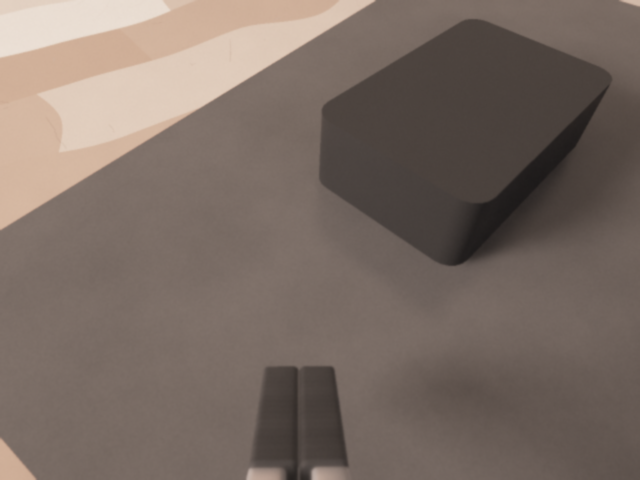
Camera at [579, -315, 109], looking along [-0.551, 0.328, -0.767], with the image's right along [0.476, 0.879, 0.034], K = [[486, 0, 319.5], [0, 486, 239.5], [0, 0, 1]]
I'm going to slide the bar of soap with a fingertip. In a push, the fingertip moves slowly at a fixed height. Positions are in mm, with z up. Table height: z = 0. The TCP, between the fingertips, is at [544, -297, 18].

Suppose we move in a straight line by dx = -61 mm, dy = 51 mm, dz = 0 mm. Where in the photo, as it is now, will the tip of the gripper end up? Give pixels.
[357, 136]

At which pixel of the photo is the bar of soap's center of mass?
[464, 125]

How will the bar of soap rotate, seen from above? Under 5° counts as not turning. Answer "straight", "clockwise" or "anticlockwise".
clockwise
